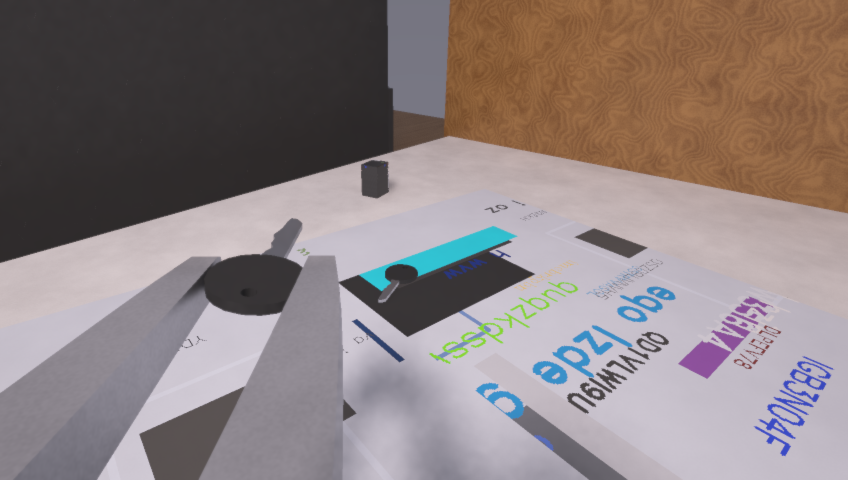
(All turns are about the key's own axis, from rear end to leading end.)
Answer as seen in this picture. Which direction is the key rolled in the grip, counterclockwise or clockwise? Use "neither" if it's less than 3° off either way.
Clockwise
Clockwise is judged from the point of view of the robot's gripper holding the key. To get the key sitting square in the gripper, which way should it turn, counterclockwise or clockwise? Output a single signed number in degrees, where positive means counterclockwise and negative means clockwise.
10
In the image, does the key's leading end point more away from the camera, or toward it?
Away
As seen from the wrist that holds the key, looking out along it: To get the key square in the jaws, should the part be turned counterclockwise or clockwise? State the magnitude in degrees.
10° counterclockwise
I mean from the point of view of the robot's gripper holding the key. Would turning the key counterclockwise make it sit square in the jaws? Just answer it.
Yes
